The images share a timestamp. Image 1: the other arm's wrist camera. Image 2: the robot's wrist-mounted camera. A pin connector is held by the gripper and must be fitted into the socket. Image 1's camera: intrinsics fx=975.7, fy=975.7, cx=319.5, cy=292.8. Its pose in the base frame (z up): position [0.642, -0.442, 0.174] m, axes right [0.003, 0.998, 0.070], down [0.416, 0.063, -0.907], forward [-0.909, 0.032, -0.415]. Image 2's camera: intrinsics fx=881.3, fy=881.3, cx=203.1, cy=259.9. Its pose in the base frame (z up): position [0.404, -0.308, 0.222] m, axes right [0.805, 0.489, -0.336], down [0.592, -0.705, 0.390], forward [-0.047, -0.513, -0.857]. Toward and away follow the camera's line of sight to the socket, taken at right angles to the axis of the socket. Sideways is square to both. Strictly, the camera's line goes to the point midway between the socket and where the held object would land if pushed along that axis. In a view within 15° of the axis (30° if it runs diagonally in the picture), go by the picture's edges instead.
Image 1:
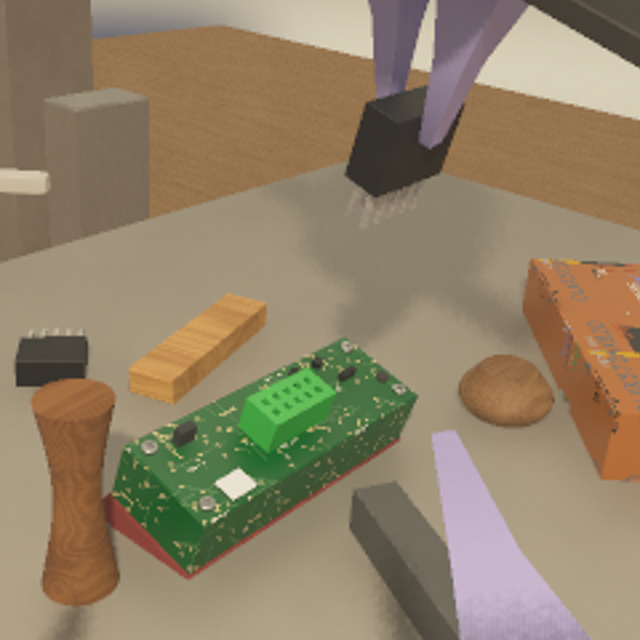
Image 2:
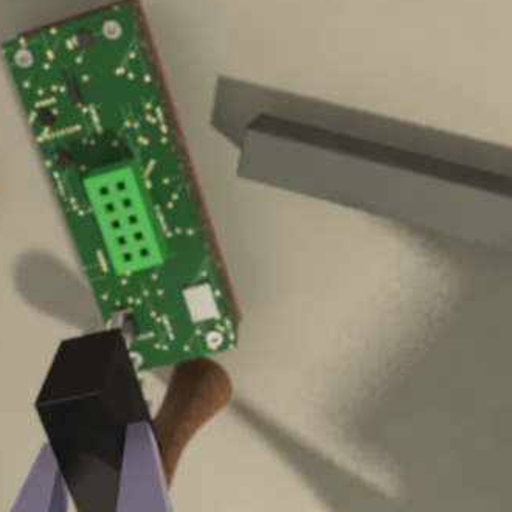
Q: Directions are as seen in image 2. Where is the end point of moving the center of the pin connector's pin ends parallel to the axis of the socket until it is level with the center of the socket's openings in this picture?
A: x=166, y=237

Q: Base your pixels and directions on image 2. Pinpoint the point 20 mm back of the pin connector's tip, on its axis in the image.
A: x=105, y=420

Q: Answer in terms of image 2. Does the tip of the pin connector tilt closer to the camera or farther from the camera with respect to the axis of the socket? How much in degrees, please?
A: 4° closer

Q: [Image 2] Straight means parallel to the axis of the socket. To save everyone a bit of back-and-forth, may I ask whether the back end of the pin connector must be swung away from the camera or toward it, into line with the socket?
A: Toward

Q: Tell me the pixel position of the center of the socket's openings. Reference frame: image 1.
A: x=292, y=395

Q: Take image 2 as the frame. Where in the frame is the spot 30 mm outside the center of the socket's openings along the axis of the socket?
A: x=105, y=256

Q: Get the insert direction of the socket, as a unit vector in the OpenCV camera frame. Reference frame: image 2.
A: [0.07, -0.33, 0.94]

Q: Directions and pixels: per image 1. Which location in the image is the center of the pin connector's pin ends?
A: x=381, y=211

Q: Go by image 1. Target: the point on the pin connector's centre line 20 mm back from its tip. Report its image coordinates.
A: x=402, y=147

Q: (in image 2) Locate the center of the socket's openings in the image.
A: x=123, y=222

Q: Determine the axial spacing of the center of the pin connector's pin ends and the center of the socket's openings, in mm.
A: 80.6

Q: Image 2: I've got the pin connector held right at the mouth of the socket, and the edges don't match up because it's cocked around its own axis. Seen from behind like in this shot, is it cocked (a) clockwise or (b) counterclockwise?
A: a

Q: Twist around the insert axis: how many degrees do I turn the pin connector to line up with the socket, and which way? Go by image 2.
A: 2°, counterclockwise

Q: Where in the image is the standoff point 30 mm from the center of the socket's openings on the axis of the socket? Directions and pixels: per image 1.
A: x=319, y=324

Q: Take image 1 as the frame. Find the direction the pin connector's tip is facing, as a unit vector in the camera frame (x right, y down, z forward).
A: [-0.23, 0.76, 0.61]

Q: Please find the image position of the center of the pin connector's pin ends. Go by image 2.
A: x=121, y=362

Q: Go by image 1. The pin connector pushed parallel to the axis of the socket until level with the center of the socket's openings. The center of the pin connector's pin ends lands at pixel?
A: x=299, y=423

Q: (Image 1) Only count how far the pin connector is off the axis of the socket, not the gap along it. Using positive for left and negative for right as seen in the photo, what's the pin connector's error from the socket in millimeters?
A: -5.2 mm

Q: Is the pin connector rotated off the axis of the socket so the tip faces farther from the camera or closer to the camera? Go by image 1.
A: Farther
